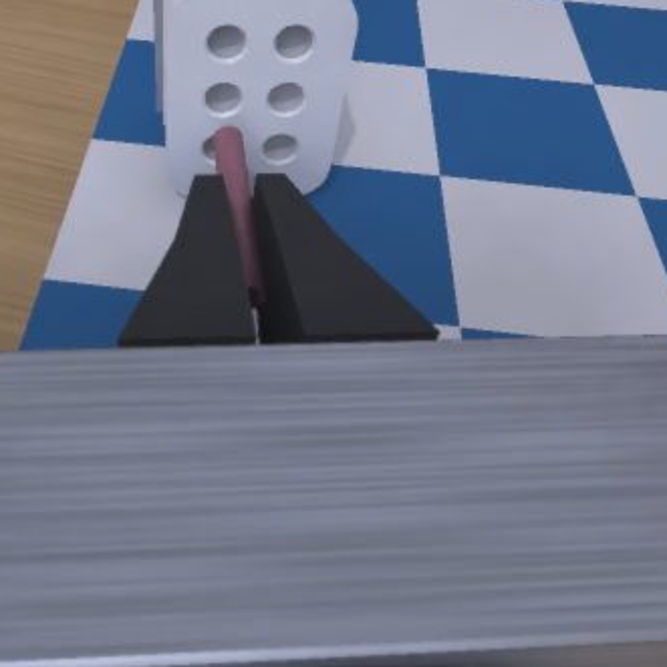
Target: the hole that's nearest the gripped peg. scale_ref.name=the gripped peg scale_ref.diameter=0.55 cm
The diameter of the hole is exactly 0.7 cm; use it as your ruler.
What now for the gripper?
It's lined up and straight, so push it straight in.
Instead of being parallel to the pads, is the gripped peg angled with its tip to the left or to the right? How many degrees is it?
0°
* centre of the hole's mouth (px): (223, 100)
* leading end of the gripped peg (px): (227, 137)
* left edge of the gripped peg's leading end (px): (212, 139)
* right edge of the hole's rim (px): (241, 97)
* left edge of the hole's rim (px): (205, 102)
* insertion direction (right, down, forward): [-0.06, -0.72, 0.69]
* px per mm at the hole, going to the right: 5.2
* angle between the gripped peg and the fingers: 0°
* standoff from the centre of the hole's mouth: 11 mm
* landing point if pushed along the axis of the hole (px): (222, 100)
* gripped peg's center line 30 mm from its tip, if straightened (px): (242, 257)
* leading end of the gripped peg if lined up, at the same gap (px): (227, 137)
